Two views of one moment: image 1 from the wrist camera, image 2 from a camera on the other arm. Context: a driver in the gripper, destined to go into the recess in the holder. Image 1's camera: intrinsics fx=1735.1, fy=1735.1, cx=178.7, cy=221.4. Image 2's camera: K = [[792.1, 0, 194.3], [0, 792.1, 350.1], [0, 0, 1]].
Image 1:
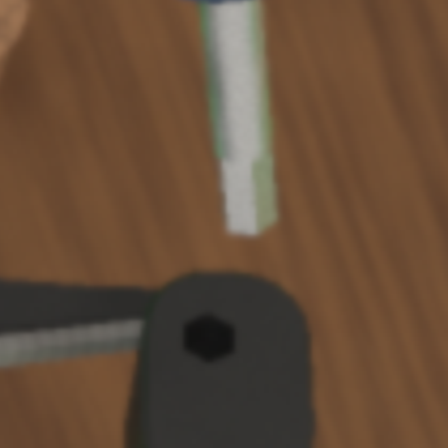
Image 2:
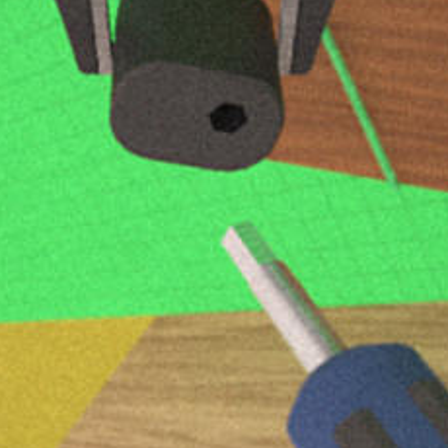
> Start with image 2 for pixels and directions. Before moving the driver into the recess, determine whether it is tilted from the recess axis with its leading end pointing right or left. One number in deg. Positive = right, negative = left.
-22
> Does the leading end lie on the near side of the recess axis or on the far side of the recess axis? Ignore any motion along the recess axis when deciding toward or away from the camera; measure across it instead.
far side
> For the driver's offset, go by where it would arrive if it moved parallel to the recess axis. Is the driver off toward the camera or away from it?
away
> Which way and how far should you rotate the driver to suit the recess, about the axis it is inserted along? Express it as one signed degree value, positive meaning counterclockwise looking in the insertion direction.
-15°
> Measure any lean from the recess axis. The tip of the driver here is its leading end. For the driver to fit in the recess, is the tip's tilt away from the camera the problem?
Yes
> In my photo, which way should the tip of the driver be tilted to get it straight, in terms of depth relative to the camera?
Toward the camera
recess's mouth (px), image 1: [208, 337]
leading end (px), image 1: [249, 220]
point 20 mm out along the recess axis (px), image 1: [231, 250]
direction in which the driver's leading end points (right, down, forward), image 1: [0.09, 0.78, 0.62]
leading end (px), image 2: [239, 234]
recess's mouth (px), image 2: [228, 118]
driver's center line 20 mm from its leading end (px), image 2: [301, 323]
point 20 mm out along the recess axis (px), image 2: [234, 203]
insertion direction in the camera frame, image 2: [-0.02, -0.82, 0.57]
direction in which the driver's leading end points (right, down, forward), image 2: [-0.39, -0.69, 0.61]
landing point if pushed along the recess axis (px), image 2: [230, 125]
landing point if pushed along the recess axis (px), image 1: [219, 332]
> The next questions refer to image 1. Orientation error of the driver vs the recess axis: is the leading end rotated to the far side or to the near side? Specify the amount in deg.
near side, 17 degrees
